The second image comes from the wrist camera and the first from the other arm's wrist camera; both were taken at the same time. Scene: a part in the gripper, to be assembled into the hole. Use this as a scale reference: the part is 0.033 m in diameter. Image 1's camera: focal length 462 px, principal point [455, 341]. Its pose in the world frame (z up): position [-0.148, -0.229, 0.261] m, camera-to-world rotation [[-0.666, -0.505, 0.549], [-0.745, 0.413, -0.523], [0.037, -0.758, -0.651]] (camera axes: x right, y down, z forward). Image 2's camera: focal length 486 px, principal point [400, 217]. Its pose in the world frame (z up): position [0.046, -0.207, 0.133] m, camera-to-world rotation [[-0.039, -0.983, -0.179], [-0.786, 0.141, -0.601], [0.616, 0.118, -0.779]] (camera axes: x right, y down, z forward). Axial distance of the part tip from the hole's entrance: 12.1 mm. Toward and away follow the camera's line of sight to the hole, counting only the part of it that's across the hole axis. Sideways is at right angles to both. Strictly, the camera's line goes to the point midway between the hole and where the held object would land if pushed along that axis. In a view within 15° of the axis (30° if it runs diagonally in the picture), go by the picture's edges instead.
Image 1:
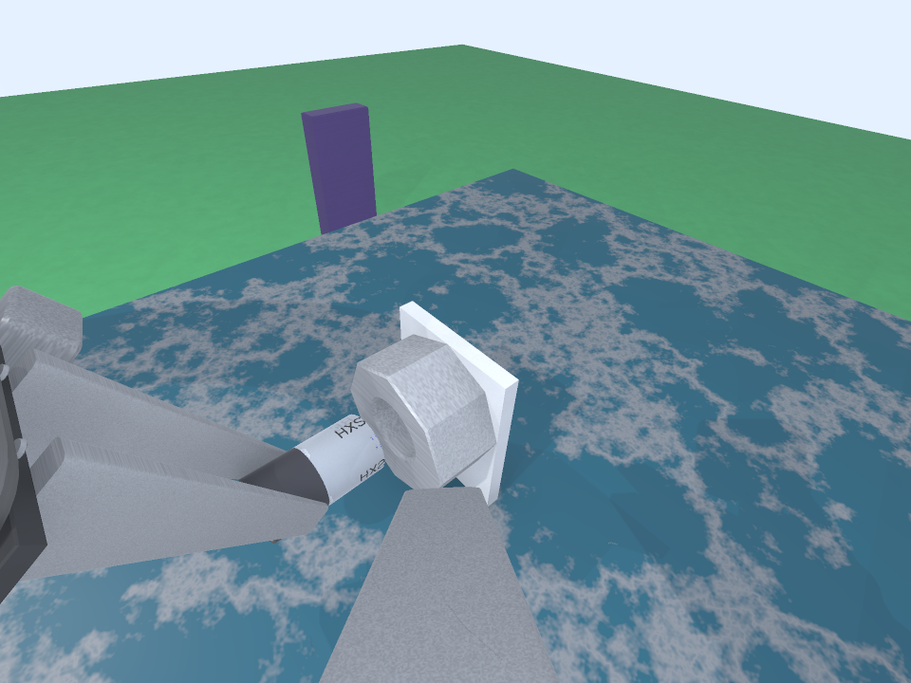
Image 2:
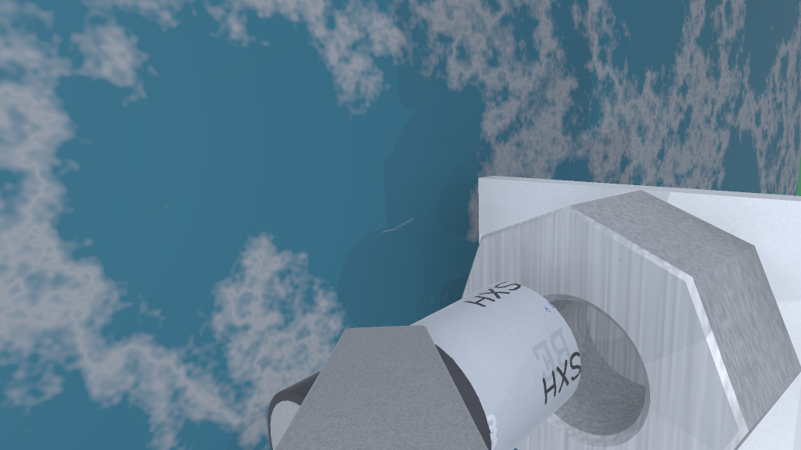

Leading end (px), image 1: [365, 441]
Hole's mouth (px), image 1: [392, 430]
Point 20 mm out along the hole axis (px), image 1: [359, 450]
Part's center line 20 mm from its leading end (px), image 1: [333, 462]
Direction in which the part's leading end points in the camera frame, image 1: [0.69, -0.39, 0.61]
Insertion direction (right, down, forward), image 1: [0.75, -0.41, 0.52]
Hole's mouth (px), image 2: [572, 369]
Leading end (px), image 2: [519, 344]
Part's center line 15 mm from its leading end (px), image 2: [482, 369]
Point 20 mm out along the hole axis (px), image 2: [523, 397]
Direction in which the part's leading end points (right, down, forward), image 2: [0.73, -0.22, 0.65]
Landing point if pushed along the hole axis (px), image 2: [548, 330]
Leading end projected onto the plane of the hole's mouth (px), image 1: [384, 429]
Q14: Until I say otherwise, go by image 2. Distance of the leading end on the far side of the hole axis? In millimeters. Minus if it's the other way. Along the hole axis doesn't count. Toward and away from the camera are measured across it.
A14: 0.3
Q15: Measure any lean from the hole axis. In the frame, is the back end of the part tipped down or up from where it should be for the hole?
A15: down
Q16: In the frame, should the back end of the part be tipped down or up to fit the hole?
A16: up
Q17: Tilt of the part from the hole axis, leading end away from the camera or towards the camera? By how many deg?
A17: 1 degree away
